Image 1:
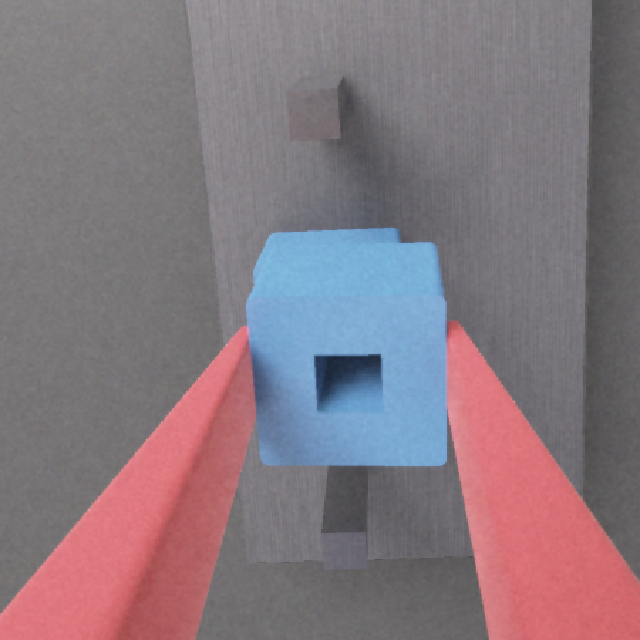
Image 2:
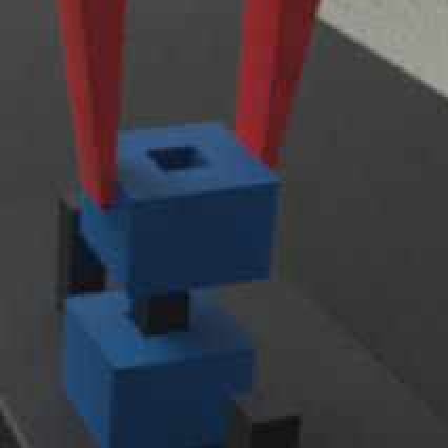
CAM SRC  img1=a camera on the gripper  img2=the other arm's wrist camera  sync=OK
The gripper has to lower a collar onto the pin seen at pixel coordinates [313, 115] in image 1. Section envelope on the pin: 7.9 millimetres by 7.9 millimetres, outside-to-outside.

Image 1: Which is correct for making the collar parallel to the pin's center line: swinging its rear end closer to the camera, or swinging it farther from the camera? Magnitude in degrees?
3.2° closer
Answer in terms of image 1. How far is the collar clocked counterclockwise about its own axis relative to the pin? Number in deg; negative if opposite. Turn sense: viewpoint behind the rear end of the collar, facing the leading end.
-0.9
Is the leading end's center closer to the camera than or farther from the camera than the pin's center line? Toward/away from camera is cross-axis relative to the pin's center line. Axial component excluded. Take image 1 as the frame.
farther
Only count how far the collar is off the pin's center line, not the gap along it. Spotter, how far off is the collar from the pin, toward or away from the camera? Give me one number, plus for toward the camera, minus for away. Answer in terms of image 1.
-31.1 mm
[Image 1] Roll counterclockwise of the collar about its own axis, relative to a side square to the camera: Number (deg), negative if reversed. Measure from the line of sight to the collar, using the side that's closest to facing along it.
8.5
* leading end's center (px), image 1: (356, 319)
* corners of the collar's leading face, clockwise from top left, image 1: (270, 244), (437, 241), (439, 389), (282, 390)
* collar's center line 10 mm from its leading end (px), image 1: (352, 351)
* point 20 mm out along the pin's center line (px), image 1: (300, 137)
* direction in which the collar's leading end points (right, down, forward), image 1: [0.06, -0.28, 0.96]
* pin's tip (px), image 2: (84, 200)
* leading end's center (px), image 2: (173, 254)
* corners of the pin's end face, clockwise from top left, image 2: (59, 194), (96, 190), (109, 205), (71, 209)
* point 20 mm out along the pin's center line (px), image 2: (88, 103)
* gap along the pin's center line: 2.6 mm
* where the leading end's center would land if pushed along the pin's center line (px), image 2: (172, 267)
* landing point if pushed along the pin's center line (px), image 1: (357, 312)
